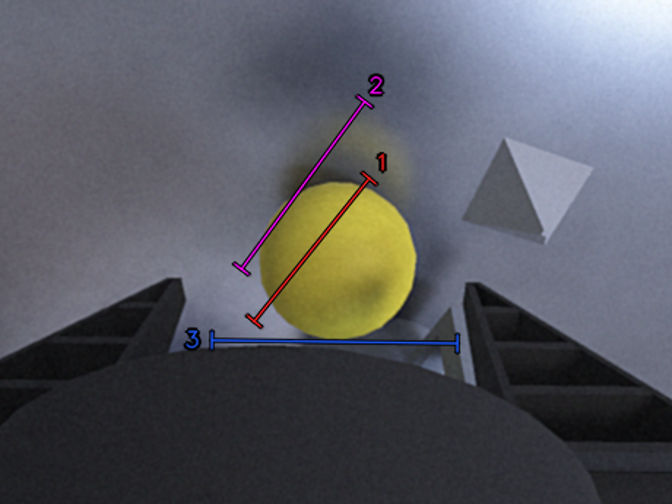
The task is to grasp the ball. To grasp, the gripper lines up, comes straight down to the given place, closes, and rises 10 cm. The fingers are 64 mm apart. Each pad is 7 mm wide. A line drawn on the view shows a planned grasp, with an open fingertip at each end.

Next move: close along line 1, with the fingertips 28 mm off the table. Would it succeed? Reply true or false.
true
